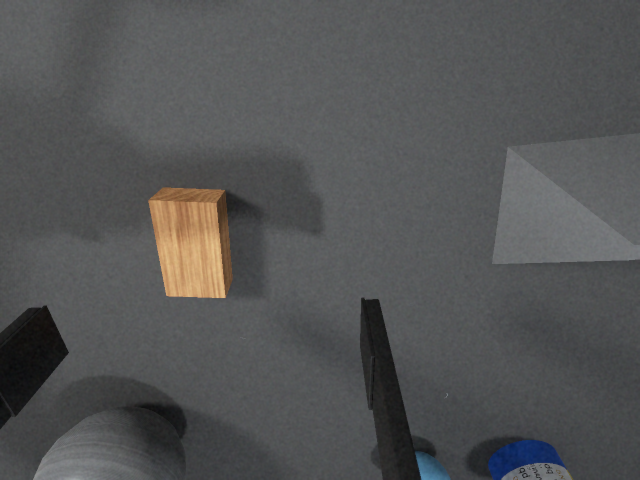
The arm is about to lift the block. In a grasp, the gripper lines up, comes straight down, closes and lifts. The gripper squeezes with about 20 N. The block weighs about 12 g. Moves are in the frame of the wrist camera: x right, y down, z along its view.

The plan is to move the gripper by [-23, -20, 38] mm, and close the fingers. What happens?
The fingers miss it, and close on air.
